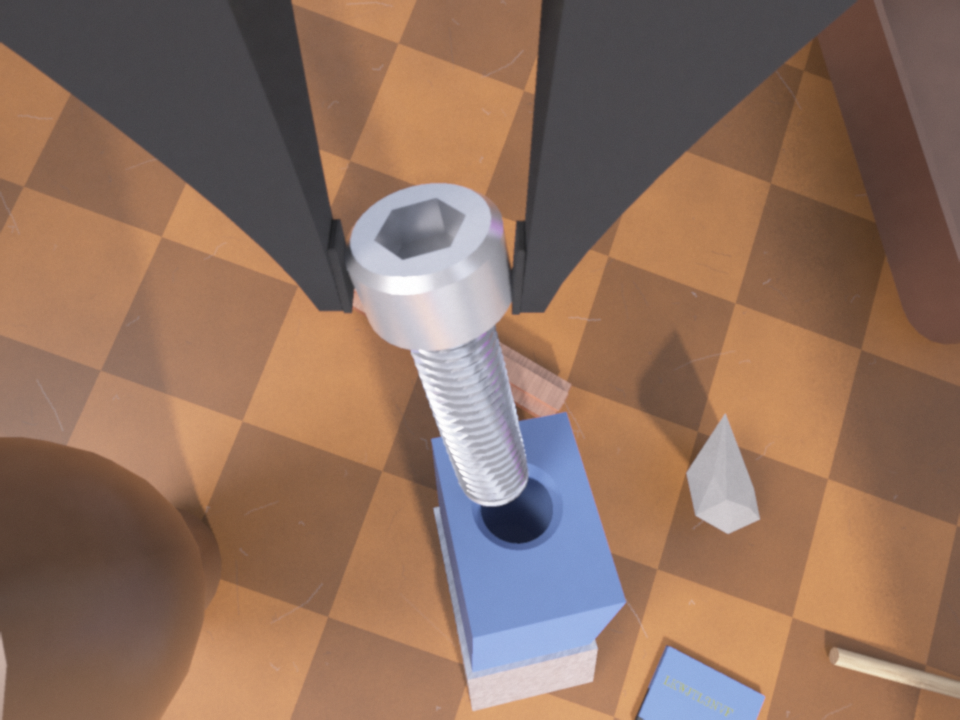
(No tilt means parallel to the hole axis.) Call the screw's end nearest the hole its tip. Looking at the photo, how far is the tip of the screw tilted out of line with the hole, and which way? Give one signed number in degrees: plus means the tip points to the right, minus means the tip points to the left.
12°

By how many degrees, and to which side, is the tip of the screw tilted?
12° to the right

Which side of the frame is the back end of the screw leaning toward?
Left

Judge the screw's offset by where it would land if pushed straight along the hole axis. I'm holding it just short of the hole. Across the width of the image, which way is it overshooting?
To the left.

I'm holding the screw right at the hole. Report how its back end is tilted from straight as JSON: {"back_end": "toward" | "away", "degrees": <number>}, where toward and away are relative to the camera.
{"back_end": "away", "degrees": 9}

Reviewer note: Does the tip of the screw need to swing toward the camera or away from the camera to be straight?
The tip needs to swing 9° away from the camera.

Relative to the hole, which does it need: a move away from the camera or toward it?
toward

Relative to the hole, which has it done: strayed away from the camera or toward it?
away
